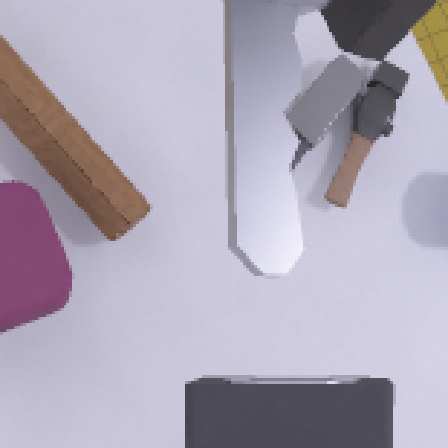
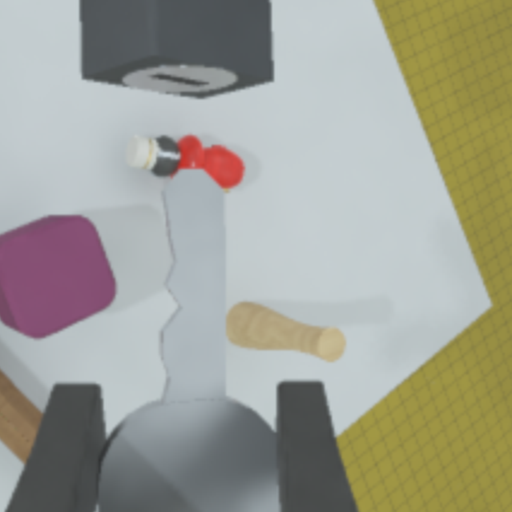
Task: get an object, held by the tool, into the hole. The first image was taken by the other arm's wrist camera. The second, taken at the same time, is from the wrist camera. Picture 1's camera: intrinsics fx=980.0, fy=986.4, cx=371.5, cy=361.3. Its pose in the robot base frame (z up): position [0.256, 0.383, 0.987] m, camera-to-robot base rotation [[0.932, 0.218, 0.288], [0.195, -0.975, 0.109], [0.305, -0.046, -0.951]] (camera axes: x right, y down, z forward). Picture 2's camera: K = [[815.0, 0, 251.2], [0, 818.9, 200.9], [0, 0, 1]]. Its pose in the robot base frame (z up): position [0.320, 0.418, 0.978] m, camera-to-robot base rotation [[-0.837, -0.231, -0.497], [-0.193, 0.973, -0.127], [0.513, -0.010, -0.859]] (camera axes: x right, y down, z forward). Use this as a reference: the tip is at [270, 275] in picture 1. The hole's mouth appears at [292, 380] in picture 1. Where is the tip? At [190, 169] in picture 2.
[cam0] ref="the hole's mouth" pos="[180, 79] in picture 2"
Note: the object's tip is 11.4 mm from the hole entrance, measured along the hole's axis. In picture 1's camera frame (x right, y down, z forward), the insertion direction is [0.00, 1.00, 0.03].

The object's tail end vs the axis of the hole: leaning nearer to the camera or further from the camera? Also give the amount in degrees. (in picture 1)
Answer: 4.4 degrees further
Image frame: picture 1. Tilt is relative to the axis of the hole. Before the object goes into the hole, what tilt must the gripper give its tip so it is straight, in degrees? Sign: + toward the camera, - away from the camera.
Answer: -4.4°
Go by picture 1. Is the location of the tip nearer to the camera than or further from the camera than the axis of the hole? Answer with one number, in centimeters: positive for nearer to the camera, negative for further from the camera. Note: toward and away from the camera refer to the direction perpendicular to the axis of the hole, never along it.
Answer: -0.15
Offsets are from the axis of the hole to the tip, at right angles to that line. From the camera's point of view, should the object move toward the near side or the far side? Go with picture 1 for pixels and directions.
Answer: Toward the near side.
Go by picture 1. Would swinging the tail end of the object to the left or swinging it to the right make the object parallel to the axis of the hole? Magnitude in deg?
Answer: 1.4 degrees right
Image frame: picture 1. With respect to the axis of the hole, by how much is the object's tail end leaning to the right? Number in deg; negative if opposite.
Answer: -1.4
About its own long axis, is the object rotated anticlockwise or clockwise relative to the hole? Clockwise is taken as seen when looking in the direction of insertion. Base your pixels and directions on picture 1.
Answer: Anticlockwise
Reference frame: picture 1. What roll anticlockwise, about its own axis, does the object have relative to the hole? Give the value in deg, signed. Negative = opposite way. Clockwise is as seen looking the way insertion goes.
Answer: 29.8
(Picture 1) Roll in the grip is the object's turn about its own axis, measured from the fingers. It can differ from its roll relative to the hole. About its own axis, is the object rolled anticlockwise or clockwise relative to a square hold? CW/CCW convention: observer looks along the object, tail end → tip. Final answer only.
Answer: Clockwise
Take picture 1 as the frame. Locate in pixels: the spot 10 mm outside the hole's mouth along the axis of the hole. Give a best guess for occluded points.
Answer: [292, 288]
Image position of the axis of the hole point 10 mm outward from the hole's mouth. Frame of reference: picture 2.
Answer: [182, 156]
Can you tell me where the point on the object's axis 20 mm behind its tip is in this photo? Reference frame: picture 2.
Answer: [191, 321]
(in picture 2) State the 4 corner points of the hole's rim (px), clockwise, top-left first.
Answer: [147, 76], [159, 72], [212, 82], [199, 86]
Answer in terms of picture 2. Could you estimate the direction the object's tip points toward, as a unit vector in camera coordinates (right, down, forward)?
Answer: [0.00, -1.00, 0.01]
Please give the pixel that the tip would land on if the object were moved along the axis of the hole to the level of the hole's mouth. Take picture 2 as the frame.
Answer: [187, 84]
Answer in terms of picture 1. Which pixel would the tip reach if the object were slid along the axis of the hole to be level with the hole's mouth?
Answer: [270, 379]
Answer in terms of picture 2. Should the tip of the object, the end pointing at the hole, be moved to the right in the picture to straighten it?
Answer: No
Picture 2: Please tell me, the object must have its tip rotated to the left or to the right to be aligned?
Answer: To the left.
